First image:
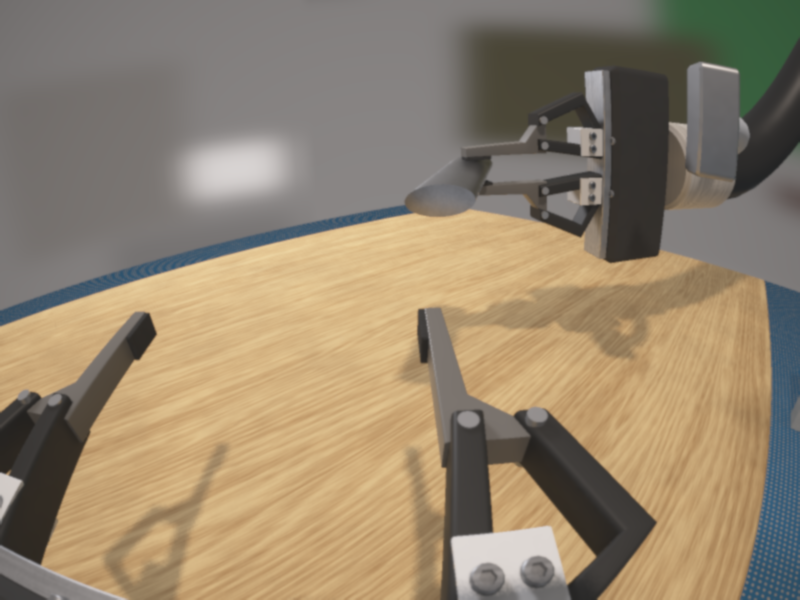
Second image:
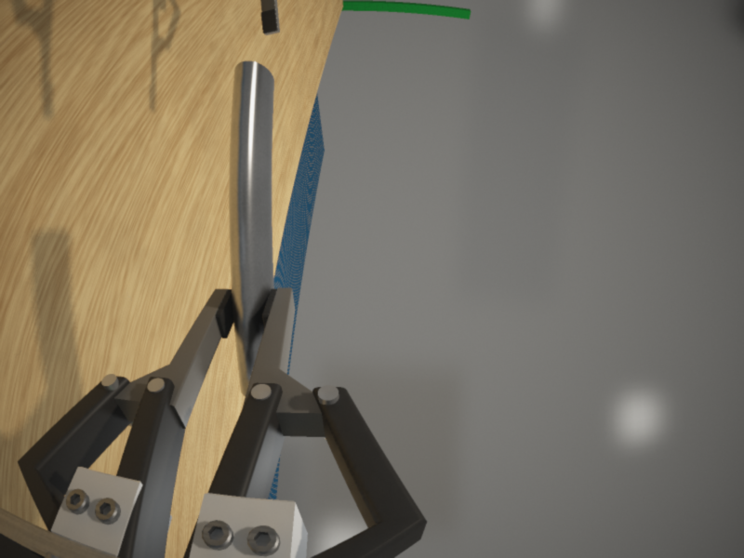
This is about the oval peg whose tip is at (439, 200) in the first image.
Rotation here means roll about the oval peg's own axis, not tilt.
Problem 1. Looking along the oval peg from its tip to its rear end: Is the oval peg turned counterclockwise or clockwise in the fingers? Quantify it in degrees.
2° counterclockwise
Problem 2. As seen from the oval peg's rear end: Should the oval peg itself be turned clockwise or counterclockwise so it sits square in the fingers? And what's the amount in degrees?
2° counterclockwise
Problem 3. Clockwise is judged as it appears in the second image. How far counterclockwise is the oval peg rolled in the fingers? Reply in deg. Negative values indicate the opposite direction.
-2
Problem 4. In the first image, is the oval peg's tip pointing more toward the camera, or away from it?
toward
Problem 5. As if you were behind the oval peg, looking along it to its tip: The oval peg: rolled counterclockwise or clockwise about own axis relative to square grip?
clockwise
